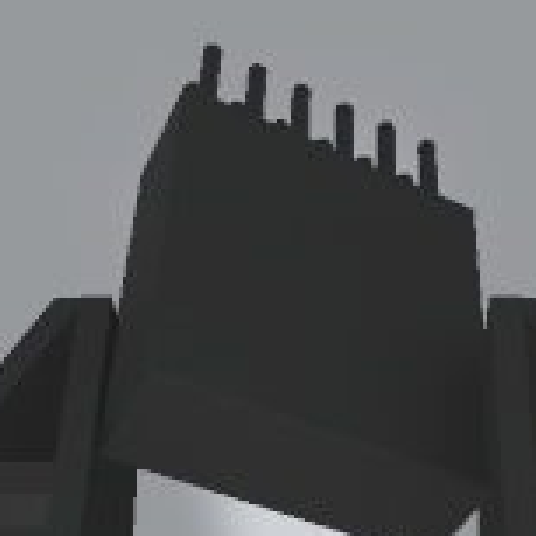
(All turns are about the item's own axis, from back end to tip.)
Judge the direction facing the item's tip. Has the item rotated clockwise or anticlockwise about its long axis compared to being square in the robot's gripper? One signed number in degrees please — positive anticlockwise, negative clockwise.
28

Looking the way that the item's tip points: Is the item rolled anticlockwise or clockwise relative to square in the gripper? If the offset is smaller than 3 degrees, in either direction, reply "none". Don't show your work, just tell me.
clockwise

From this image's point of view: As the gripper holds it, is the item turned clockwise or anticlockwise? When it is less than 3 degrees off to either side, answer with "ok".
clockwise
